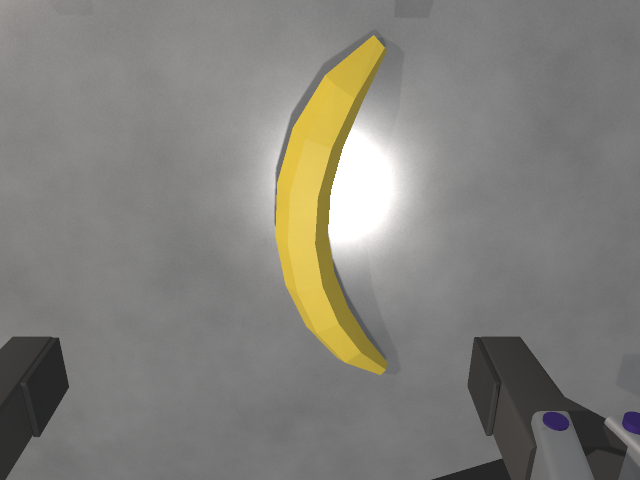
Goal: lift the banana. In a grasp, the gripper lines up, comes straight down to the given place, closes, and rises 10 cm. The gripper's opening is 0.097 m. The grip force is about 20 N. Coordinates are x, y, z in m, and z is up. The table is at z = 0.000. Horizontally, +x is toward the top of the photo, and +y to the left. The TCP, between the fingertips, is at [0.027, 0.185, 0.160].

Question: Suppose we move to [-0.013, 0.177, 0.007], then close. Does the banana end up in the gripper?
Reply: Yes

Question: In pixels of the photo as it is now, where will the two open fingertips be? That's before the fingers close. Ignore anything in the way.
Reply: [210, 245] and [401, 245]

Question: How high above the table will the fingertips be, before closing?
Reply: 0.007 m

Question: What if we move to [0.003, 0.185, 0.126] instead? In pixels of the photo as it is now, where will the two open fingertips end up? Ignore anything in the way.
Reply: [121, 357] and [434, 357]

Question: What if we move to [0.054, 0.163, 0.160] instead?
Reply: [143, 260] and [581, 261]

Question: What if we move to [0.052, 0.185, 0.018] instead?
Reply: [178, 121] and [396, 122]
